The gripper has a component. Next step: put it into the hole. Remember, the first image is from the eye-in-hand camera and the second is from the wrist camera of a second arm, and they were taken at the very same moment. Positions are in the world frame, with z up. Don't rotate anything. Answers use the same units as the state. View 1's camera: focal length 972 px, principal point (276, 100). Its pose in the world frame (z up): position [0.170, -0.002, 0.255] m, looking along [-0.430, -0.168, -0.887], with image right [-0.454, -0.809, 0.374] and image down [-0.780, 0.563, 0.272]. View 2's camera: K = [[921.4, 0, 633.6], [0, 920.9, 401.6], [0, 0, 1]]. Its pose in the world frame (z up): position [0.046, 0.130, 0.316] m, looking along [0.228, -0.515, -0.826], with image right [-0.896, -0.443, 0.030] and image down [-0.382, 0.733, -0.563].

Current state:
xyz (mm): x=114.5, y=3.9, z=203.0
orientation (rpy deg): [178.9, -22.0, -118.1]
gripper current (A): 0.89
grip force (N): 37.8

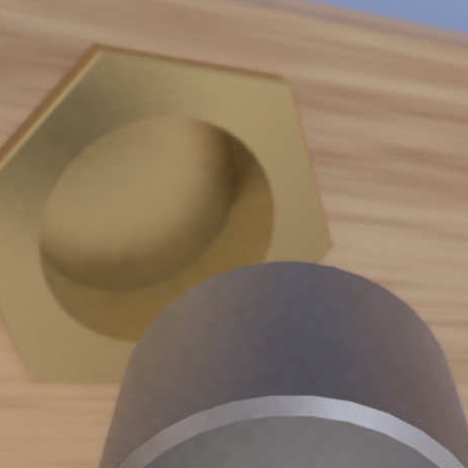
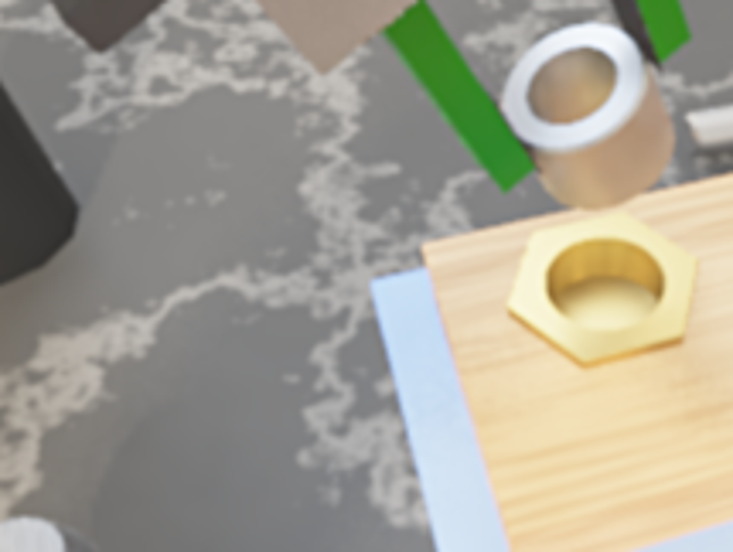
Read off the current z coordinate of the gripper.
203.0
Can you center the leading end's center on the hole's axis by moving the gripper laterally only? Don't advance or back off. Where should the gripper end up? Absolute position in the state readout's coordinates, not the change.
x=114.5, y=3.9, z=203.0
